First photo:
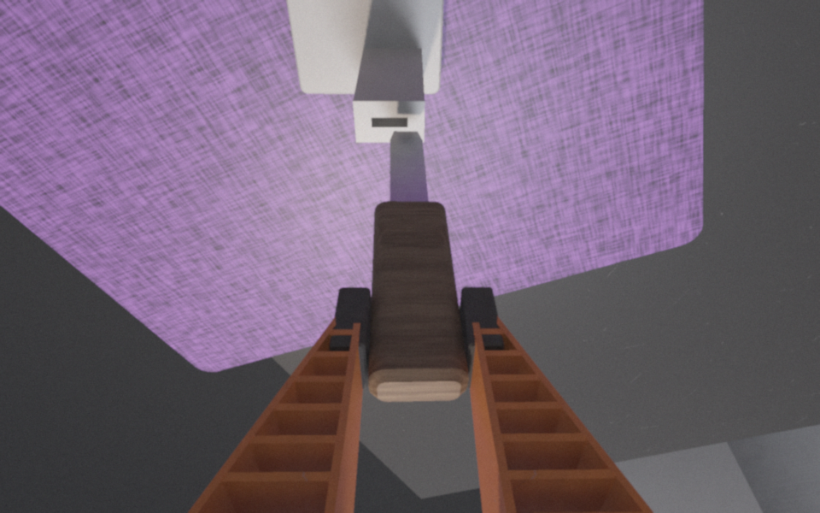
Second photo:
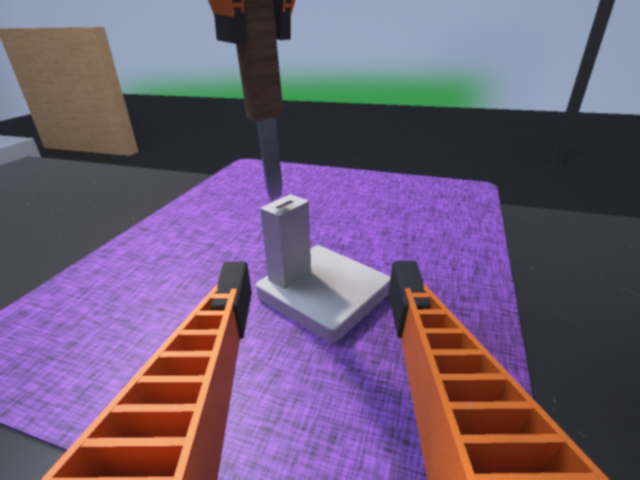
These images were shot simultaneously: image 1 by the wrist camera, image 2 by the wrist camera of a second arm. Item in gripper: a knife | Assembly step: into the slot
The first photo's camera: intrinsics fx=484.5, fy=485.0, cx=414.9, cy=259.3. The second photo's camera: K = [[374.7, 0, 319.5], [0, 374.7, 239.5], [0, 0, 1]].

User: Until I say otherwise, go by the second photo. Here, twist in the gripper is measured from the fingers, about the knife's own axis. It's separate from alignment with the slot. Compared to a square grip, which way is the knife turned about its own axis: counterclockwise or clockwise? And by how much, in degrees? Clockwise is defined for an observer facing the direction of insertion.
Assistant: 1° clockwise
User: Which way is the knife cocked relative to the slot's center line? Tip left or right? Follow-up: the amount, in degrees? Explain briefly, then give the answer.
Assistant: Tip at x=275, y=198
50 mm back along its center line: x=266, y=120
If it were straight, that would be at x=269, y=120
The difference has a component of 2.9 px left
At about 1.72 px/mm, that's 2.9 / 1.72 = 1.7 mm
Its back end leans asin(1.7 / 50) = 2° that way, so its tip points right
Answer: 2° right
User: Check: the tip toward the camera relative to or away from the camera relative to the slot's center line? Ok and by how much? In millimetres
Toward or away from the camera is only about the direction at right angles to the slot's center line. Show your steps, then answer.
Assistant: The second photo: tip at x=275, y=198, slot at x=284, y=204
The first photo: tip at x=405, y=132, slot at x=389, y=122
Let g be the gap along the axis, d the offset away from the second photo's camera, and s the offset to the right in the second photo
s ≈ -5.6 mm
In the second photo it looks 4.2 mm out along the axis: 0.9 g + 0.43 d + 0.01 s = 4.2
In the first photo it looks 6.6 mm across the axis (right is positive): -0.6 d - 0.8 s = 6.6
Solving: g = 6.4 mm, d = -3.5 mm
Answer: 3.5 mm toward
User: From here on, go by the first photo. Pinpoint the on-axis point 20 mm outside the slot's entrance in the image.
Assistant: x=388, y=147
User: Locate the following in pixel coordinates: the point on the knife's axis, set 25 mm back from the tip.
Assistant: x=407, y=166
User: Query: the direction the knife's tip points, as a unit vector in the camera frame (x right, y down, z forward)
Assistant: [-0.04, -0.69, 0.73]
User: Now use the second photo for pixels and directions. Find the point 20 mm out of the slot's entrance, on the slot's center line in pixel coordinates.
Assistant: x=282, y=176
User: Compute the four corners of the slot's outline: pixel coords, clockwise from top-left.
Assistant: x=274, y=207, x=290, y=200, x=294, y=201, x=279, y=209
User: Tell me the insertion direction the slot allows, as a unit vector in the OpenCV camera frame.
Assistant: [0.02, 0.86, 0.51]
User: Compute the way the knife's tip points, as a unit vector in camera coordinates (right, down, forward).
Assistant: [0.05, 0.85, 0.52]
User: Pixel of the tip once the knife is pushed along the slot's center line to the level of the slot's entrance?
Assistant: x=276, y=207
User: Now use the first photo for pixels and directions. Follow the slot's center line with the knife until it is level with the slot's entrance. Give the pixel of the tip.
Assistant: x=405, y=124
